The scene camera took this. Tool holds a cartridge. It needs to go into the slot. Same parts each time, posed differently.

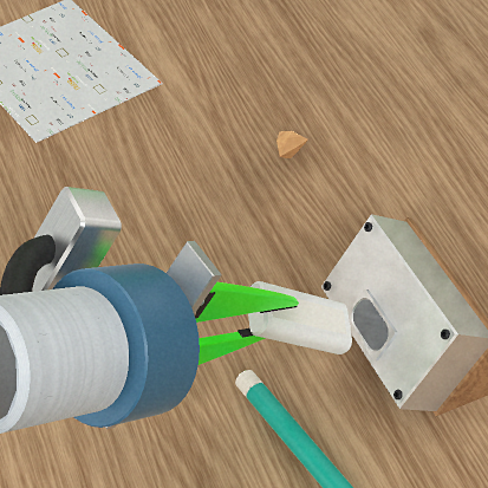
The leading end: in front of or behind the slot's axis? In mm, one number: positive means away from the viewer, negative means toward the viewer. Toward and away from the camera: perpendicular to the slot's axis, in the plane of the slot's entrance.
4
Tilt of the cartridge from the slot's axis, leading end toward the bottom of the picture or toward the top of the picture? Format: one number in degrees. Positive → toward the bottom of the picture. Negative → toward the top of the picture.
5
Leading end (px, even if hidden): [342, 329]
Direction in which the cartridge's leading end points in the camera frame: [0.74, 0.19, 0.64]

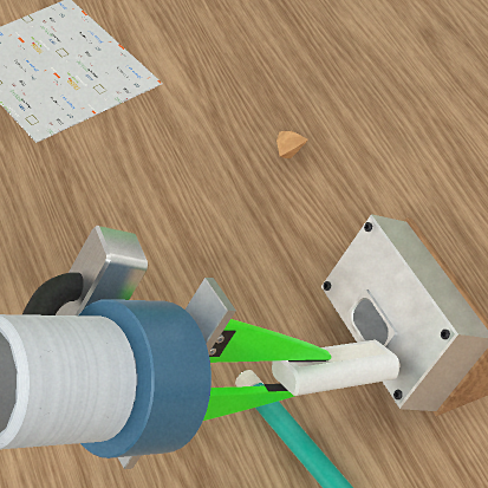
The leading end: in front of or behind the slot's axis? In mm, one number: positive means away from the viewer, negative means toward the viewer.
-22
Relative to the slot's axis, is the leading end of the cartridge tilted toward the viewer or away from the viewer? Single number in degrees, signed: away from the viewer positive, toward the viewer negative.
-12
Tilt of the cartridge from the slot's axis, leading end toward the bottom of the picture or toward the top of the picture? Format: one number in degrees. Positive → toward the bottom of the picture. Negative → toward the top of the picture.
-13
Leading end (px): [386, 359]
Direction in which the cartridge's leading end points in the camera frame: [0.88, -0.11, 0.47]

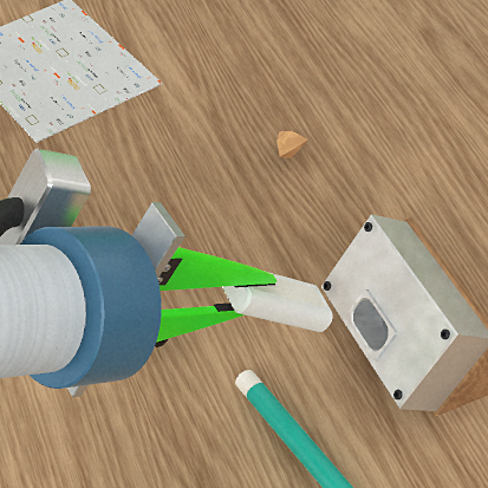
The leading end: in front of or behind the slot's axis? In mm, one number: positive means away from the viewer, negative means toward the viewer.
7
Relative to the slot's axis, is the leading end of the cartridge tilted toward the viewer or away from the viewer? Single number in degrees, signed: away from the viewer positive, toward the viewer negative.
4
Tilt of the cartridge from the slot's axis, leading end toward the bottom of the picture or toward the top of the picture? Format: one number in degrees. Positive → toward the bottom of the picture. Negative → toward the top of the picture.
5
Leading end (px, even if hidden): [318, 308]
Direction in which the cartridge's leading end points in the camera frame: [0.70, 0.18, 0.69]

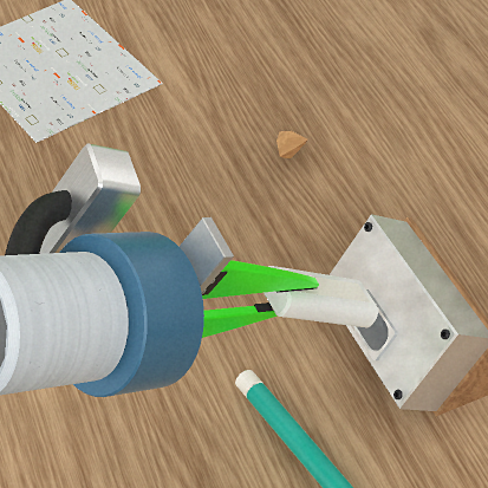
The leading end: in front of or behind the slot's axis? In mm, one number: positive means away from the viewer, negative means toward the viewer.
-16
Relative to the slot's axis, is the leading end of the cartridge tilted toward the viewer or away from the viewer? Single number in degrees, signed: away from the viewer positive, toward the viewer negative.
0
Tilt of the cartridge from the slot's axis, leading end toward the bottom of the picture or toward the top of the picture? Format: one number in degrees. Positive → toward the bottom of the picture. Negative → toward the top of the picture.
0
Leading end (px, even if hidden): [363, 303]
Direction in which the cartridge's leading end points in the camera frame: [0.76, 0.11, 0.64]

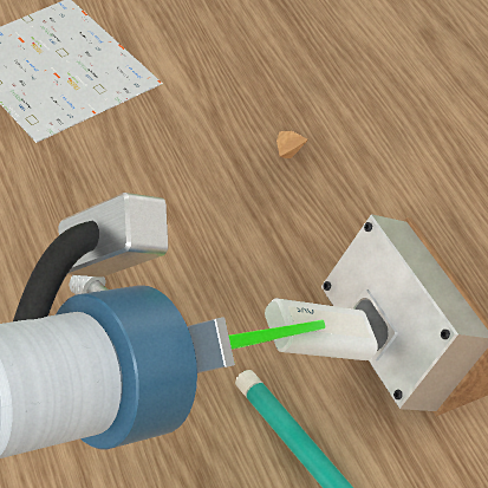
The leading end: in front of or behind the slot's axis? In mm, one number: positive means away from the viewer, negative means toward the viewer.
-8
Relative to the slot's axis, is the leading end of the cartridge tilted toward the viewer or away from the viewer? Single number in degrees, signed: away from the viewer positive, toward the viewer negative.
0
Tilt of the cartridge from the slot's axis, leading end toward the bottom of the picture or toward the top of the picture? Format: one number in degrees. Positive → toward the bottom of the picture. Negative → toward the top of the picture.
0
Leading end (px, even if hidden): [364, 335]
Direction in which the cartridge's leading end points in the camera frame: [0.76, 0.11, 0.64]

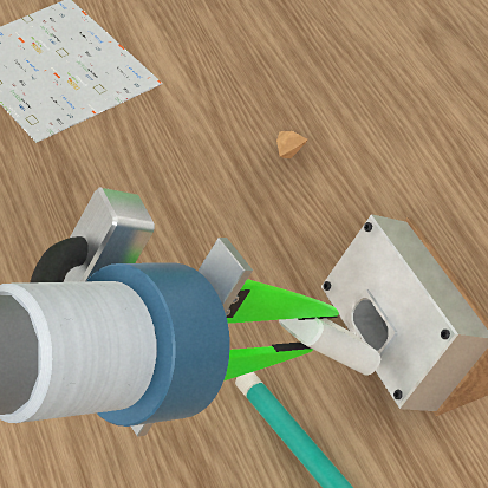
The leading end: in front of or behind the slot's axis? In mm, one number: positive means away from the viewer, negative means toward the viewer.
-8
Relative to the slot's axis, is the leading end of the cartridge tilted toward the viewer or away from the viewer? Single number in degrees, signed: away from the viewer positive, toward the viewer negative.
14
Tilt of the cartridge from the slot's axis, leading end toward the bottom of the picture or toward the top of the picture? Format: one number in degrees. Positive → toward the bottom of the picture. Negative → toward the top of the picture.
12
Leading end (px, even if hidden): [360, 354]
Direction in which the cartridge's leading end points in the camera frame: [0.53, 0.30, 0.79]

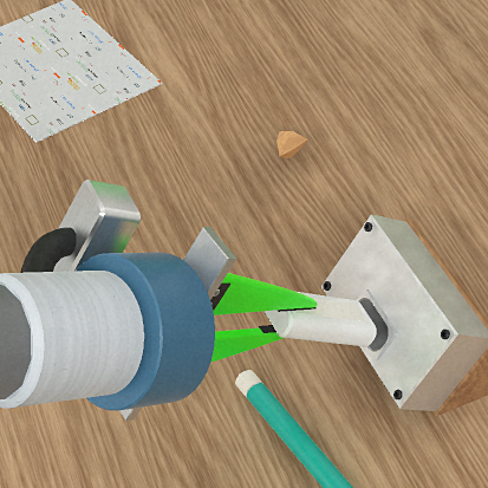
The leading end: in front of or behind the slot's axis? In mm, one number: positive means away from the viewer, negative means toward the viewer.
0
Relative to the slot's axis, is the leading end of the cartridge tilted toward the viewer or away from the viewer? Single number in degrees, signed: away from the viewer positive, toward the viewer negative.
0
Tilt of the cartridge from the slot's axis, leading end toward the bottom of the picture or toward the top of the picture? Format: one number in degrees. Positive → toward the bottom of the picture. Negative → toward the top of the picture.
0
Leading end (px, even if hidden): [362, 323]
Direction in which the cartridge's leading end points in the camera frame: [0.76, 0.11, 0.64]

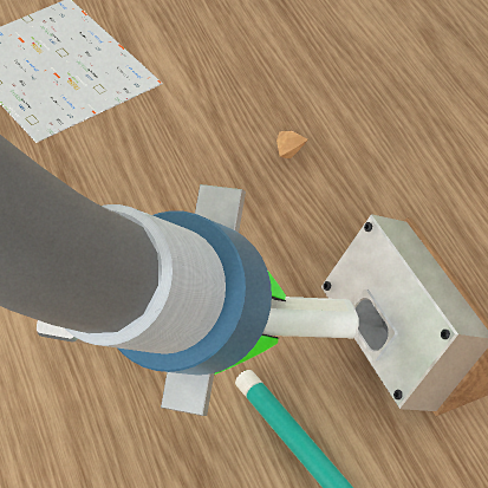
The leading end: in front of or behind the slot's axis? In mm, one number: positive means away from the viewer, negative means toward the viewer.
-4
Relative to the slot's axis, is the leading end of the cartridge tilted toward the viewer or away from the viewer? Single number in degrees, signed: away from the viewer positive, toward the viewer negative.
-30
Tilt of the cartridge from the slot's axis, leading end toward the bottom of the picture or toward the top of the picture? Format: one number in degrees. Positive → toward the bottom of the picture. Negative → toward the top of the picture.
-5
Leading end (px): [353, 318]
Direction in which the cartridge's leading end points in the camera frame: [0.98, 0.04, 0.17]
